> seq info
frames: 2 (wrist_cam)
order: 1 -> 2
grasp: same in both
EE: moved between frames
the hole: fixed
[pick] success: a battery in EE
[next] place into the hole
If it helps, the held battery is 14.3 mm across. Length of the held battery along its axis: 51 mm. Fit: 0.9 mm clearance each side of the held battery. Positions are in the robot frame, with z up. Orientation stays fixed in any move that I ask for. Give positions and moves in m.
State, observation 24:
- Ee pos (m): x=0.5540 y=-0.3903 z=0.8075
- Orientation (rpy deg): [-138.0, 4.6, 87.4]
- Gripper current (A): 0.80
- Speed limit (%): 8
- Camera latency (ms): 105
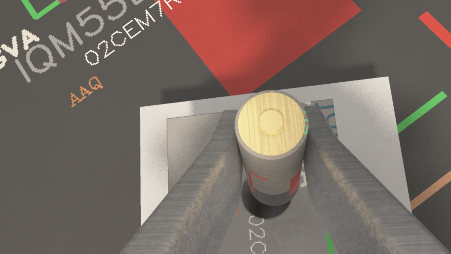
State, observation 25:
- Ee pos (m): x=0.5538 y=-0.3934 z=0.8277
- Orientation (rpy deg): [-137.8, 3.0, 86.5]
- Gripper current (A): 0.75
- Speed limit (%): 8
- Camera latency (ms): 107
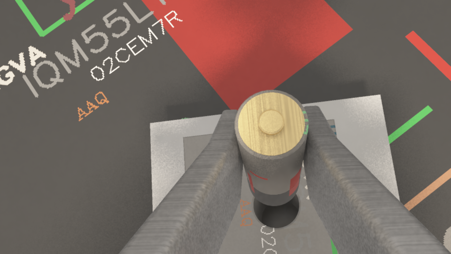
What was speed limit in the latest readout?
8%
